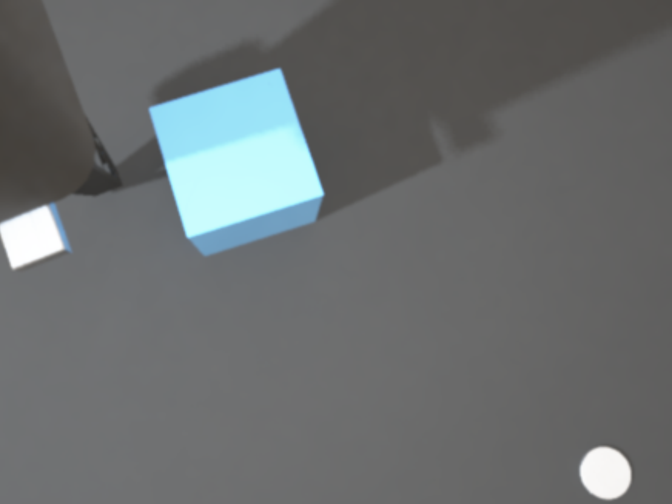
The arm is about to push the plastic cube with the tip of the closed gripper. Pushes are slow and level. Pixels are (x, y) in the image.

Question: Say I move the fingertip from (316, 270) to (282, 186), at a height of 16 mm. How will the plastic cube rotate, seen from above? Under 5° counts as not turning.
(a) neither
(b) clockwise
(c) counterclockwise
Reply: c
